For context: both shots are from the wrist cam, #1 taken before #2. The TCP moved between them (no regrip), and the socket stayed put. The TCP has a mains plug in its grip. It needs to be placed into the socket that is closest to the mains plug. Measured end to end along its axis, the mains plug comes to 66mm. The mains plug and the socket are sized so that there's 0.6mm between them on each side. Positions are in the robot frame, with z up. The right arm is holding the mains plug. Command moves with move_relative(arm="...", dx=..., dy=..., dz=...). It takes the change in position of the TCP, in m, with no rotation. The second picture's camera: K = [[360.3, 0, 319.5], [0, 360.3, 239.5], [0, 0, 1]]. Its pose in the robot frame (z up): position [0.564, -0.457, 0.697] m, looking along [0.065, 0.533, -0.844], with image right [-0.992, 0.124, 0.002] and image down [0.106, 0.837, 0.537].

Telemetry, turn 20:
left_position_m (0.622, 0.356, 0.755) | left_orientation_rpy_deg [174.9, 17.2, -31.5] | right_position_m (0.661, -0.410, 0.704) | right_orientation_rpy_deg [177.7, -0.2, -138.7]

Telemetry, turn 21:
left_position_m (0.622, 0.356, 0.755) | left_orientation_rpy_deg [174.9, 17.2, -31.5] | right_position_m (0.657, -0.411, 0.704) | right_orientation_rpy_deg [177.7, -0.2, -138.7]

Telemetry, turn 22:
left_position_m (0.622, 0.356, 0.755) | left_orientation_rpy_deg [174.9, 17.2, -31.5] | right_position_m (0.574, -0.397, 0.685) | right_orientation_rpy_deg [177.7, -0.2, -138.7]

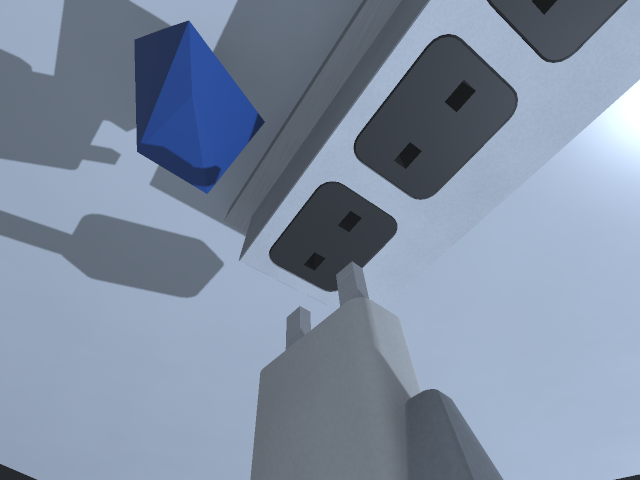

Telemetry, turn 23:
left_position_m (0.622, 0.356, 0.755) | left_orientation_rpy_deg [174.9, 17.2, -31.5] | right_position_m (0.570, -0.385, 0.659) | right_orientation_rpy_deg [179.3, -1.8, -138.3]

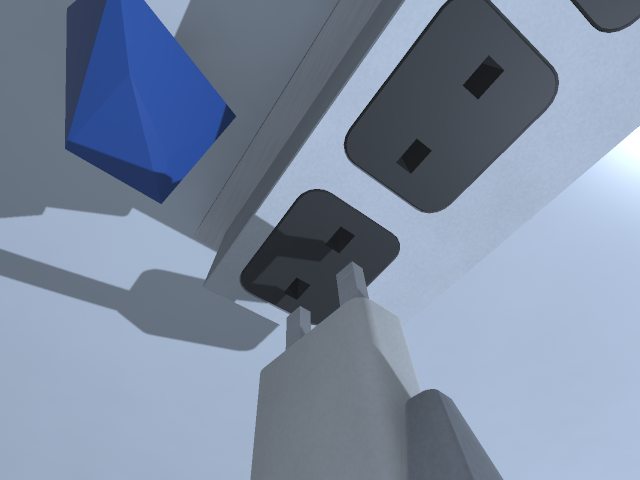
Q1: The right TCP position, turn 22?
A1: (0.574, -0.397, 0.685)

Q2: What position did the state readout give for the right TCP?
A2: (0.570, -0.385, 0.659)

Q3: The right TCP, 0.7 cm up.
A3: move_relative(arm="right", dx=0.000, dy=0.000, dz=0.007)
